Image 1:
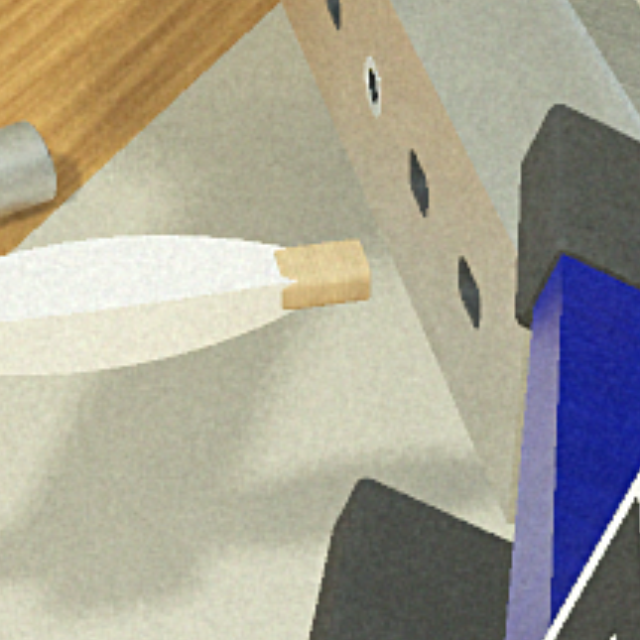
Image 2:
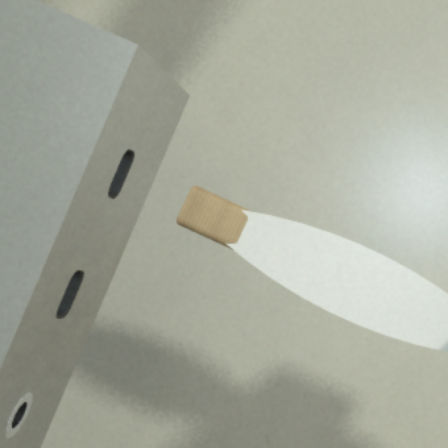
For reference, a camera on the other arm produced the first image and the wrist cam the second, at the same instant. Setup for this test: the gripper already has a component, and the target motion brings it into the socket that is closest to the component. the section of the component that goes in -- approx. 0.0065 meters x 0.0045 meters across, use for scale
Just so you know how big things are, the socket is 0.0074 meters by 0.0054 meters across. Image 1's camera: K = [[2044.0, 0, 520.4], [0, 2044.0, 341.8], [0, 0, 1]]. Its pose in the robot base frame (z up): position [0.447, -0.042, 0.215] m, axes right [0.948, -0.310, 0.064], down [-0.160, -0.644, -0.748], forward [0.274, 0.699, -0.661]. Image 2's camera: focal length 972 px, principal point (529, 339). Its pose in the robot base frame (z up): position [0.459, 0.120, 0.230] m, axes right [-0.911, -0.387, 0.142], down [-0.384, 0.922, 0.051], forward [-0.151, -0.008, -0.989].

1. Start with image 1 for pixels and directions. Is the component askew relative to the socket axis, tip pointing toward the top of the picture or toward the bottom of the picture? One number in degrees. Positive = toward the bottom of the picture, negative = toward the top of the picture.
1
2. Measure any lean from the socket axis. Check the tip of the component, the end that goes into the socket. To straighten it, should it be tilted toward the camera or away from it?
Away from it
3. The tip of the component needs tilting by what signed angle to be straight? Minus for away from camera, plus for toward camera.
-2°
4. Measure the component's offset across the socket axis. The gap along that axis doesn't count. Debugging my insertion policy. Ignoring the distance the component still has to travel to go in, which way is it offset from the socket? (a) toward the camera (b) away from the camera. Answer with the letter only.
a
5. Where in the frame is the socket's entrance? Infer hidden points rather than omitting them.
(469, 292)
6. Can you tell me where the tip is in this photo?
(364, 268)
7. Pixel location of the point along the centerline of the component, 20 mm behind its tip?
(175, 293)
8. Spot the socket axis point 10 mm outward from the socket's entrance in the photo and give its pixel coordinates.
(380, 306)
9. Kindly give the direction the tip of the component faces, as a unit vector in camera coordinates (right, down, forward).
[0.96, -0.14, 0.25]
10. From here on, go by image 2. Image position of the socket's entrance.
(121, 174)
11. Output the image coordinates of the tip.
(186, 204)
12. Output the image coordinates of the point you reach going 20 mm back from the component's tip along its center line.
(309, 261)
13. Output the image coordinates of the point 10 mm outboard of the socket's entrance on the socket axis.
(183, 200)
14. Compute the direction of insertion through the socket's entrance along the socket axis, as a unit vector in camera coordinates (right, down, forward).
[-0.91, -0.38, -0.15]
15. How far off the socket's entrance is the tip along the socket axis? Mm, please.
12 mm
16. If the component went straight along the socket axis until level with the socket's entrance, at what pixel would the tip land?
(110, 172)
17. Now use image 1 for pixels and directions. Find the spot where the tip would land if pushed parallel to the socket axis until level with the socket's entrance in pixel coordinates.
(470, 252)
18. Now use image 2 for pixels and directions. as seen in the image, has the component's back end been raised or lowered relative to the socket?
it's been lowered.
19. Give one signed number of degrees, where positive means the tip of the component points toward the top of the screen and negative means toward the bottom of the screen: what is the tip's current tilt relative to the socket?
2
